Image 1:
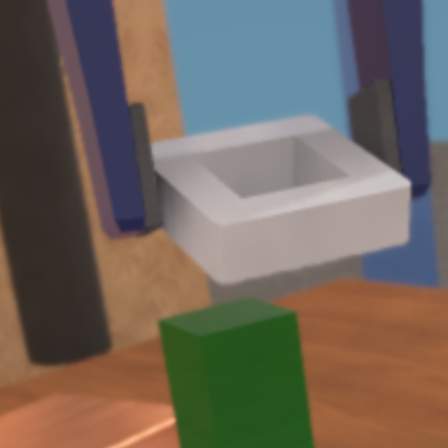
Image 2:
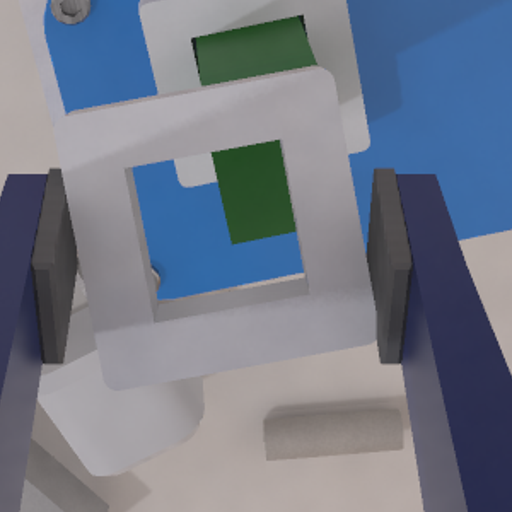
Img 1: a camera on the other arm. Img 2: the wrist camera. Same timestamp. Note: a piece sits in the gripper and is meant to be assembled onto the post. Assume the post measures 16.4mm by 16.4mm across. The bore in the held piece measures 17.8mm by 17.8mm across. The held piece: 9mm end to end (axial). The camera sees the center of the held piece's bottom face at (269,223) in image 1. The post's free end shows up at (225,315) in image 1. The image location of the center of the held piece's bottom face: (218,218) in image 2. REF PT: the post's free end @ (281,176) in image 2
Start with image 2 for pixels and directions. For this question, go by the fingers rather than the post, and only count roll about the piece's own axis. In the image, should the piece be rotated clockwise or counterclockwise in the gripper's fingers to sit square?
clockwise
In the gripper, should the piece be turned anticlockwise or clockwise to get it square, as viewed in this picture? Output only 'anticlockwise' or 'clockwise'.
clockwise
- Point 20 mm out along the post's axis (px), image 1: (205,184)
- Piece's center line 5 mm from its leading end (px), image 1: (269,192)
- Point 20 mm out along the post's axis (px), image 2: (298,247)
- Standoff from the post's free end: 12.8 mm
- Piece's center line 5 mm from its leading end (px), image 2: (217,225)
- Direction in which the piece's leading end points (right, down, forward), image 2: [0.00, -0.10, 1.00]
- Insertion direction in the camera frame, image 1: [0.12, 0.91, 0.39]
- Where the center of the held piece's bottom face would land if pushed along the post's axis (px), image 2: (212,175)
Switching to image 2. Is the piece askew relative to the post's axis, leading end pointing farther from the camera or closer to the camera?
Farther
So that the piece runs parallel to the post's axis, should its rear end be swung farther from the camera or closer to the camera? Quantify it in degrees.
Farther, 16.7°
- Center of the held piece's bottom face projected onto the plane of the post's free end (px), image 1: (281,305)
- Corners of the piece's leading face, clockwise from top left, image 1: (134,203), (311,168), (411,243), (220,287)
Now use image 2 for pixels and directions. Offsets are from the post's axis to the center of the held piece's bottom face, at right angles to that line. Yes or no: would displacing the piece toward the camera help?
No
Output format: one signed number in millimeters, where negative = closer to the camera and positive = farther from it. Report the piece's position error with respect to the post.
-1.9
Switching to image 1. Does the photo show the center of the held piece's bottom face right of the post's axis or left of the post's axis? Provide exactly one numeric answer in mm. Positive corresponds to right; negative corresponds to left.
8.7
